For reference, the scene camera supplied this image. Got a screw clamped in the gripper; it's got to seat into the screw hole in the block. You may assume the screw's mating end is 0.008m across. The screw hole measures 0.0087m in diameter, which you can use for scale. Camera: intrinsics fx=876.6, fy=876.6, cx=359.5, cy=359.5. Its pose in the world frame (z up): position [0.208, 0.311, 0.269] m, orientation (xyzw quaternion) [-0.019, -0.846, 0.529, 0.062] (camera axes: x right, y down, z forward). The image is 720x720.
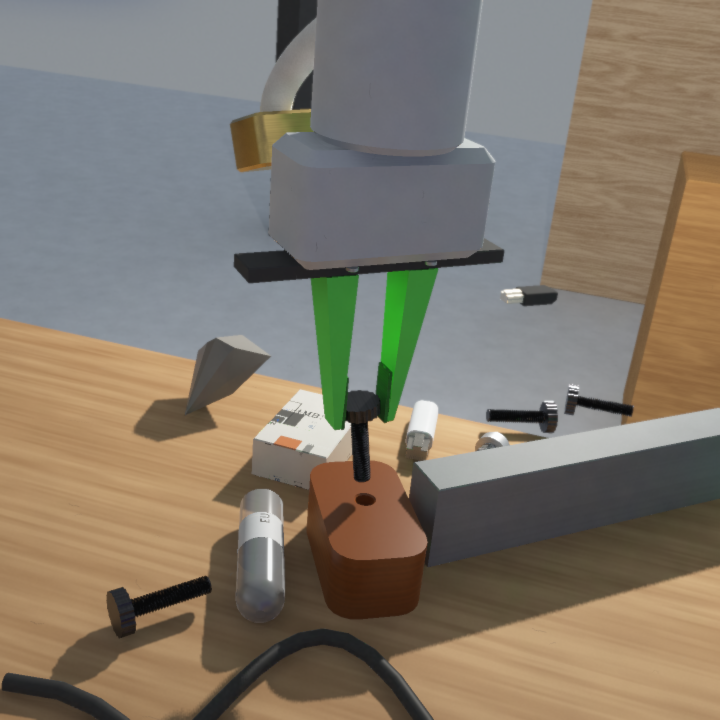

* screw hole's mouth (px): [364, 499]
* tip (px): [362, 477]
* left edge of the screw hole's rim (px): [355, 498]
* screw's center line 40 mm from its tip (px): [358, 401]
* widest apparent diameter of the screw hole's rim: 19 px
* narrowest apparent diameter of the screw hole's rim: 11 px
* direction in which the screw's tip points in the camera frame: [0.04, 0.89, 0.46]
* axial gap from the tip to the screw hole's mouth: 8.5 mm
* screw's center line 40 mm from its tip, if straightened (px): [370, 400]
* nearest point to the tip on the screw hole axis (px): [366, 483]
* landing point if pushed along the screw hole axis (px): [360, 493]
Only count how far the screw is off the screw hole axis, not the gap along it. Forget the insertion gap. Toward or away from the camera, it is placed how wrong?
Too far away from the camera
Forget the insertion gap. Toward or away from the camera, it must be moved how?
Toward the camera
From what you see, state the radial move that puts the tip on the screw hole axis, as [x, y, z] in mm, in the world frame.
[-1.5, 4.6, 0.0]
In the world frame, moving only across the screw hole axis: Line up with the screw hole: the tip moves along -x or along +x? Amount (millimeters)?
-x, 1.5 mm
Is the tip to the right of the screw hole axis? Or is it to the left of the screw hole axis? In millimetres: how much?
left, 2.2 mm
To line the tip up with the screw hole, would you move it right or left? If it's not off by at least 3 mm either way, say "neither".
neither
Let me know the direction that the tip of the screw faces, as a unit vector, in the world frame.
[-0.13, -0.02, -0.99]
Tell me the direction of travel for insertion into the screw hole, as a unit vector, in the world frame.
[0.00, 0.00, -1.00]
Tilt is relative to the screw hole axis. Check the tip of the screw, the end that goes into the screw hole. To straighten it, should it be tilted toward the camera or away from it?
Toward the camera
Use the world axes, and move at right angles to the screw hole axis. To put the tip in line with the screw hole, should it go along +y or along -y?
+y
